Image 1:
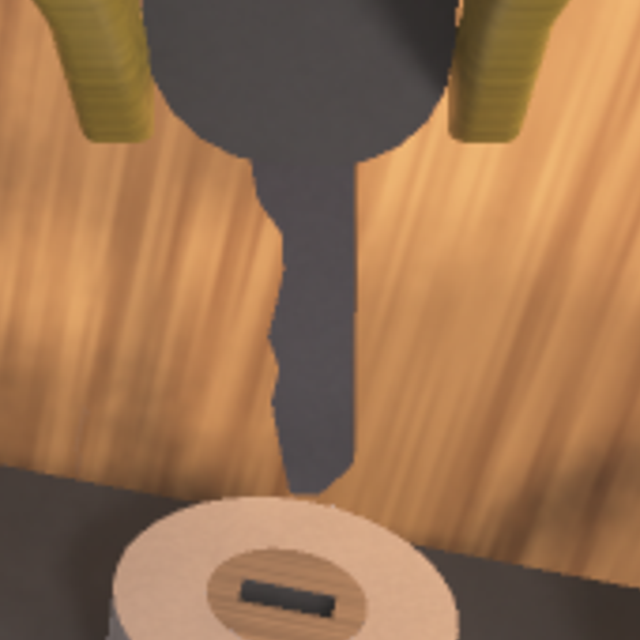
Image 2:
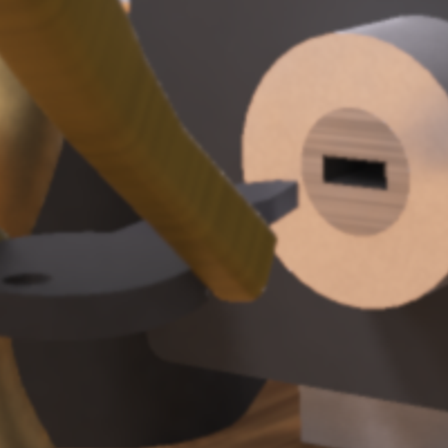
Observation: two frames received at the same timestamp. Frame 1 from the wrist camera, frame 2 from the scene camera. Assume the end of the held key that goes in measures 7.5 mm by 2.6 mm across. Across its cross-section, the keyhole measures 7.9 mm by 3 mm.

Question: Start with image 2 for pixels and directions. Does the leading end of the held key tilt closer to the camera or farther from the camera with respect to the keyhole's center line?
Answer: Farther
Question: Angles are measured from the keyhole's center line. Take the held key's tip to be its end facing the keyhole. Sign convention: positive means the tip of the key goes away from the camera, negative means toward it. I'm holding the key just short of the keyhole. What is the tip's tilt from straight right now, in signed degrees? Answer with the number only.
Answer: 8.3
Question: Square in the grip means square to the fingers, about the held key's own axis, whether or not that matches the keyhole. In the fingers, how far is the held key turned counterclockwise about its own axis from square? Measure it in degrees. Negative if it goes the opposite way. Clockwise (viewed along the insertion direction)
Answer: -7.8
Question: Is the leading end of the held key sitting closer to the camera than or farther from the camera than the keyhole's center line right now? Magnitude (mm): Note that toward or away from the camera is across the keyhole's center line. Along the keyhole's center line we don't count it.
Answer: Closer, 0.1 mm
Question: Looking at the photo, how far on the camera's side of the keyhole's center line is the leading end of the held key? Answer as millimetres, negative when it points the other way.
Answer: 0.1
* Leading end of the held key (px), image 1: (306, 485)
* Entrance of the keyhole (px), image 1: (287, 598)
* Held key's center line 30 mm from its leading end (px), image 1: (302, 131)
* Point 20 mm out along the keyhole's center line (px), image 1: (321, 395)
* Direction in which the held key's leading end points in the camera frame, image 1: [0.01, 0.84, 0.54]
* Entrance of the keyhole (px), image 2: (354, 172)
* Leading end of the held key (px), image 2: (288, 193)
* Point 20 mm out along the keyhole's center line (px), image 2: (237, 212)
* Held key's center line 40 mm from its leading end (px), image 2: (62, 287)
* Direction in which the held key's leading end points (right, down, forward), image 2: [0.42, -0.19, 0.89]
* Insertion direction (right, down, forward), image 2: [0.55, -0.20, 0.81]
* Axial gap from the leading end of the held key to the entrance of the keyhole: 11.7 mm
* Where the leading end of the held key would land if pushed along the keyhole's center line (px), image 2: (354, 170)
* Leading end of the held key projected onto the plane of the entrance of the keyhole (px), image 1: (286, 600)
